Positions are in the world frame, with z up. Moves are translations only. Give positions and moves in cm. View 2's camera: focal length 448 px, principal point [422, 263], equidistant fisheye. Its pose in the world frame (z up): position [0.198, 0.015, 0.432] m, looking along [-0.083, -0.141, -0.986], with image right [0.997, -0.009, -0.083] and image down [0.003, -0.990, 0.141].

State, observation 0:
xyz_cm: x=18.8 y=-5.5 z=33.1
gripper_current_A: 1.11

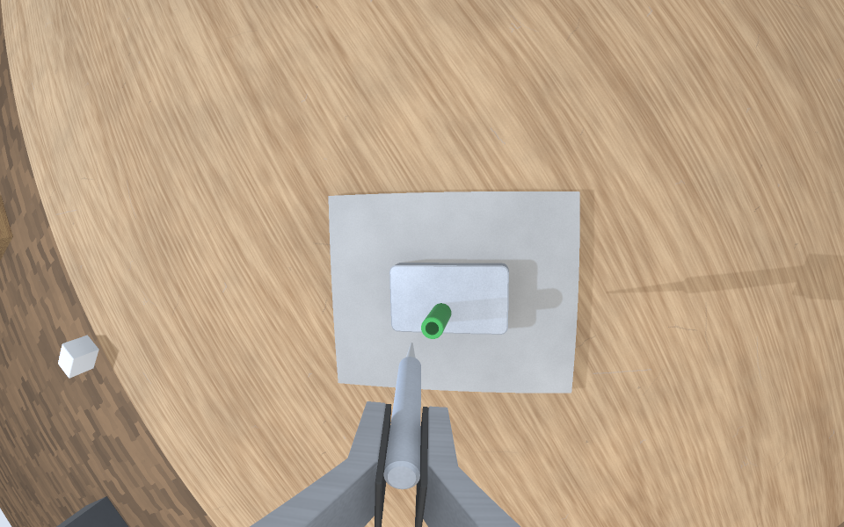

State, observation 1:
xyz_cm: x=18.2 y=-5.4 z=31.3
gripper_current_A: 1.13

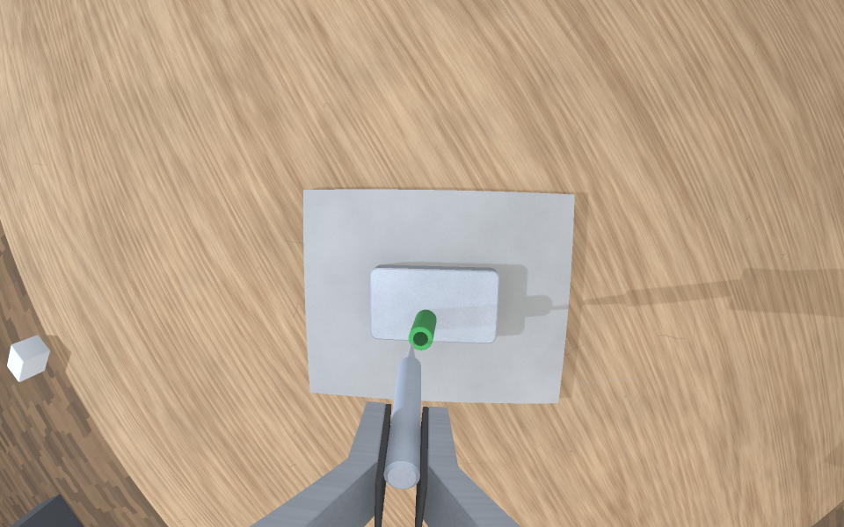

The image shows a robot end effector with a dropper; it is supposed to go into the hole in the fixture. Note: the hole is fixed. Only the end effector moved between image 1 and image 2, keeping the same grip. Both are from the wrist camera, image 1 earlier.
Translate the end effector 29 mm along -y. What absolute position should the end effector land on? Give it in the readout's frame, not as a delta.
x=18.2 y=-8.3 z=31.3
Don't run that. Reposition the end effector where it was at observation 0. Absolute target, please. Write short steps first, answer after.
Now at x=18.2 y=-5.4 z=31.3
Move by x=0.6 y=-0.1 z=1.8
x: 18.2 + 0.6 = 18.8
y: -5.4 - 0.1 = -5.5
z: 31.3 + 1.8 = 33.1
Answer: x=18.8 y=-5.5 z=33.1
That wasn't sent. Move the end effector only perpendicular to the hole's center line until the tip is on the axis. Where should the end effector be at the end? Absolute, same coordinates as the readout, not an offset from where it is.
x=18.6 y=-5.2 z=31.3
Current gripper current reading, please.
1.13 A
